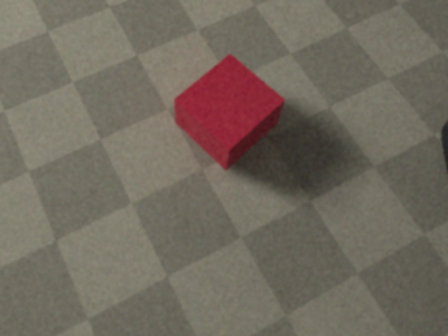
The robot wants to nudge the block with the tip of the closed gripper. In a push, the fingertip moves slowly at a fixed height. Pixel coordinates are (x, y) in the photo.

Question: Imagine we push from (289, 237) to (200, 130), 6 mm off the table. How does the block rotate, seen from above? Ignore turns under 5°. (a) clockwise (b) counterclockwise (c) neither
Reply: a
